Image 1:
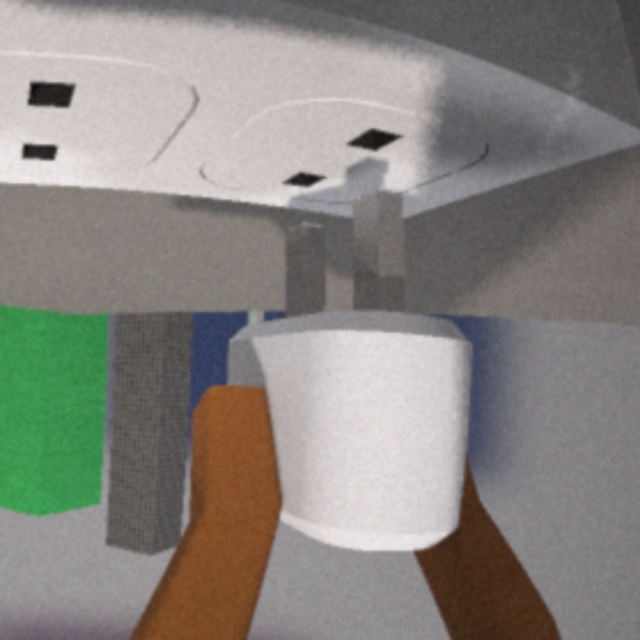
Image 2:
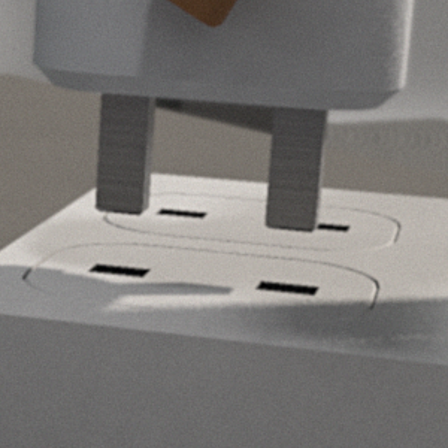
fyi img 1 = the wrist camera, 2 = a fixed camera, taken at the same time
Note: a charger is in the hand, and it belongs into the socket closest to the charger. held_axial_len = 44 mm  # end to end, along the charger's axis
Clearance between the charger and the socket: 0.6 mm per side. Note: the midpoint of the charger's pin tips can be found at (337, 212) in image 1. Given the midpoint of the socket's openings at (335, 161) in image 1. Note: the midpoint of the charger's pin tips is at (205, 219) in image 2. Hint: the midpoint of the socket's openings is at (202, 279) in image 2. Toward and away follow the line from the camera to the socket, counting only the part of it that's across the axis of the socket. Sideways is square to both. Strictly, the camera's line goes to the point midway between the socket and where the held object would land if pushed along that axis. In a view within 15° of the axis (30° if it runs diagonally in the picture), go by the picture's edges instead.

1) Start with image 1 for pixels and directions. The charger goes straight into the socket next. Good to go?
Yes. It's lined up and straight, so guide it straight in.
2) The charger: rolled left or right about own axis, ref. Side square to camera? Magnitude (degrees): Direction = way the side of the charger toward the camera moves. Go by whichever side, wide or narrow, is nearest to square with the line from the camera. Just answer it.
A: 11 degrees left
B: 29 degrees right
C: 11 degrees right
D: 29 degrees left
B
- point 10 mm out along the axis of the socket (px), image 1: (338, 226)
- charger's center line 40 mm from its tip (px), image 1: (328, 489)
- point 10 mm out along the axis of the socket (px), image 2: (207, 203)
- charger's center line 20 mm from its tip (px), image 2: (216, 63)
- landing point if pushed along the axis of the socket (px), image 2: (201, 279)
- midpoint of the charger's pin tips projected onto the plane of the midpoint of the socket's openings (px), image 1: (335, 162)
